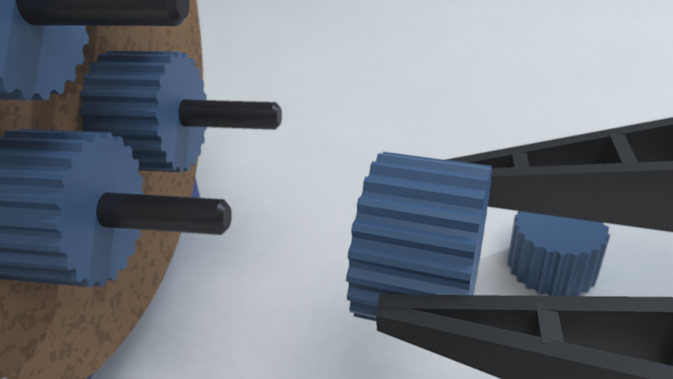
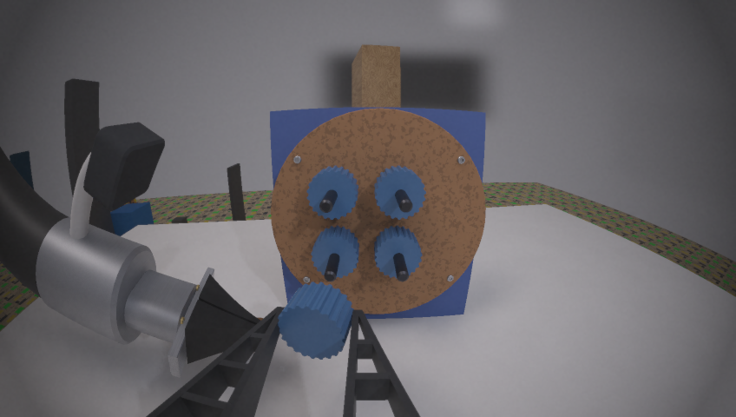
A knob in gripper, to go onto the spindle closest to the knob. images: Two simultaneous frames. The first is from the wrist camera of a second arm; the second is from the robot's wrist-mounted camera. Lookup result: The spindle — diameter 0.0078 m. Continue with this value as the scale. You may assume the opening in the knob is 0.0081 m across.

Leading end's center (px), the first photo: (371, 233)
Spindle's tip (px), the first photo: (227, 217)
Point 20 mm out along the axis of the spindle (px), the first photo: (318, 223)
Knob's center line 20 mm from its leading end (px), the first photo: (468, 251)
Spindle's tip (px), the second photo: (329, 277)
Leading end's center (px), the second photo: (322, 309)
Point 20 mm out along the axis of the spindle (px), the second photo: (325, 294)
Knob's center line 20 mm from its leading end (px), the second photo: (311, 332)
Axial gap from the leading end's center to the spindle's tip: 31.3 mm
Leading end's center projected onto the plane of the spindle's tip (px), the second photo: (329, 280)
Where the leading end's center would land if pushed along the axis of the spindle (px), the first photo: (228, 224)
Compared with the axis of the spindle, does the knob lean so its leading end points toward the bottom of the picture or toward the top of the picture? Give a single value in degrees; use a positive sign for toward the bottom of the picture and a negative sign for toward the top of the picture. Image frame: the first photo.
-6
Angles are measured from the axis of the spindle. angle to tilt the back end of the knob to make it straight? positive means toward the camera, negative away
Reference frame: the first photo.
-7°
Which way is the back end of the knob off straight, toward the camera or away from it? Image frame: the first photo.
Toward the camera, by 7°.
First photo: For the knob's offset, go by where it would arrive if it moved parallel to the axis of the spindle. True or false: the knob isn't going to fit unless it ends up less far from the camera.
True
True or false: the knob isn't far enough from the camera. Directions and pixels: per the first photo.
False
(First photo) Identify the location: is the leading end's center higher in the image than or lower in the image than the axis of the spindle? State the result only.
Lower
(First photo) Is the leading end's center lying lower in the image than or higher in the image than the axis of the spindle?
Lower
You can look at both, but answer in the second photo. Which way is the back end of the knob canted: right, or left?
It's canted left.
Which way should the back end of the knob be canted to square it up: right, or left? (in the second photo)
It should be canted right.
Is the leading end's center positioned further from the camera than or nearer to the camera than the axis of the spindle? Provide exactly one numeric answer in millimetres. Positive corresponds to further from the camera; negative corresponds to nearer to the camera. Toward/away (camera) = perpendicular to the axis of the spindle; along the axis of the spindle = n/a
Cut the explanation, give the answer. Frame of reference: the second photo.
+1.8
